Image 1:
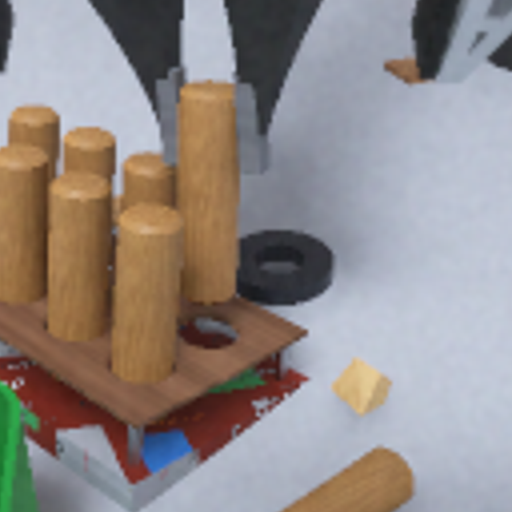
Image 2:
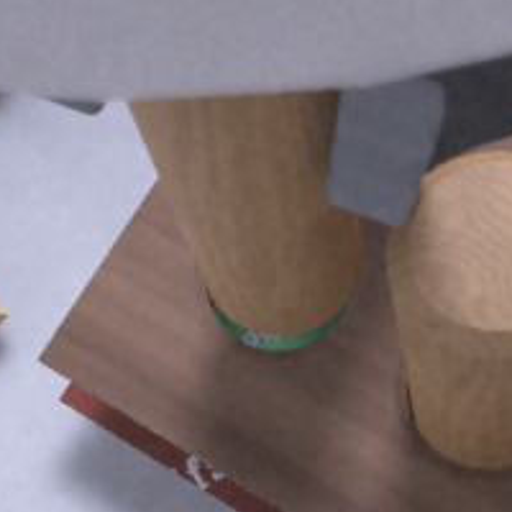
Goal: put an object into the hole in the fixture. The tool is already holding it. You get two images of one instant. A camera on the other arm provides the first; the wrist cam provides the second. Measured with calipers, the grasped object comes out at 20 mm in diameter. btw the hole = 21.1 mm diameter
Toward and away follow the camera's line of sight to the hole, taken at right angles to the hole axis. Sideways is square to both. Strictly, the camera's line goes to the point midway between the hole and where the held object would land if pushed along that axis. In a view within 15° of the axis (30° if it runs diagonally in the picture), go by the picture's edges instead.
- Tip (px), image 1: (206, 294)
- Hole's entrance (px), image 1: (208, 330)
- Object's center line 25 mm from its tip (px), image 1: (208, 228)
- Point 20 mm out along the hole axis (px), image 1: (213, 280)
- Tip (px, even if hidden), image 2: (282, 263)
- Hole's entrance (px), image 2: (279, 274)
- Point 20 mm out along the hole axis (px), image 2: (255, 221)
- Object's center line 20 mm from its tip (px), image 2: (269, 207)
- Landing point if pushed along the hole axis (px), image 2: (295, 294)
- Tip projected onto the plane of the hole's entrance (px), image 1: (203, 325)
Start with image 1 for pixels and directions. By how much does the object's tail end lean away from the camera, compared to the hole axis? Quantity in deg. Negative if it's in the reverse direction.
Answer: 2
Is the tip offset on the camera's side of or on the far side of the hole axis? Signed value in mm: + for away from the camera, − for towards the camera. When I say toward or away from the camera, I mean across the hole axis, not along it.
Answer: 3.2
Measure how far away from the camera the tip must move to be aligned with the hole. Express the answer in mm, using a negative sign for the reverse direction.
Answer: -3.2
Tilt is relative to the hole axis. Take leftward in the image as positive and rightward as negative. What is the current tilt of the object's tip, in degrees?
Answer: -4°
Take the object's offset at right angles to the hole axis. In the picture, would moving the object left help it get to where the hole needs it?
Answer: No
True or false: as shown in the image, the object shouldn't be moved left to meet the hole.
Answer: True
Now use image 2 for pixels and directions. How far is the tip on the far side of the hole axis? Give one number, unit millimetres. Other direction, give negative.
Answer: -3.6
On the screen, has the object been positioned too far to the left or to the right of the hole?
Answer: It has been positioned too far to the right.
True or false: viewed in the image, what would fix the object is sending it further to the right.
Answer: False
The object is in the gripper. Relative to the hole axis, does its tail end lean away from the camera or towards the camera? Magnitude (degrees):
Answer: Towards, 3 degrees
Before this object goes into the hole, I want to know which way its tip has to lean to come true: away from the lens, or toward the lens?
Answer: Toward the lens
